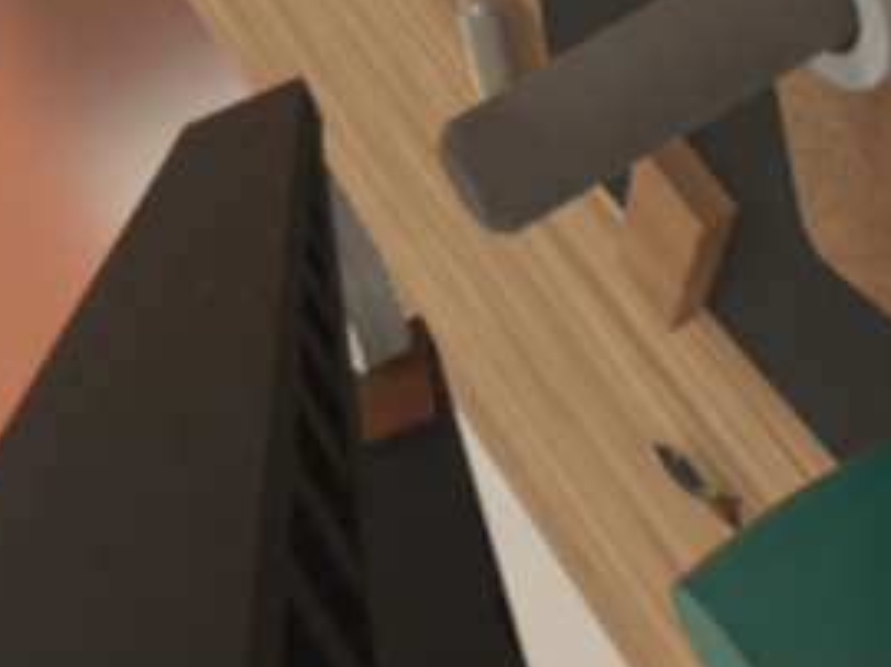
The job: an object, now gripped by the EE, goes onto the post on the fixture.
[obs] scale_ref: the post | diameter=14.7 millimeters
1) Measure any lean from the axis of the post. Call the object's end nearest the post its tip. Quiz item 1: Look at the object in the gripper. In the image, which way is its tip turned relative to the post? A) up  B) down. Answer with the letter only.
B
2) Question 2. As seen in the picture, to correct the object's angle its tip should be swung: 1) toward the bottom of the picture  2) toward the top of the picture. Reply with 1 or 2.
2
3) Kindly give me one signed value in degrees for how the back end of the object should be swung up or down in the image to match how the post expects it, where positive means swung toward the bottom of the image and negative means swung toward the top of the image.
+2°
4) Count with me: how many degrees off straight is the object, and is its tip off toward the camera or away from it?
2 degrees, away from the camera.
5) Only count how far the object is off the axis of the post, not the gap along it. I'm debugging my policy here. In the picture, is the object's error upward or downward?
Upward
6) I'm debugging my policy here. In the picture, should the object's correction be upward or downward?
Downward
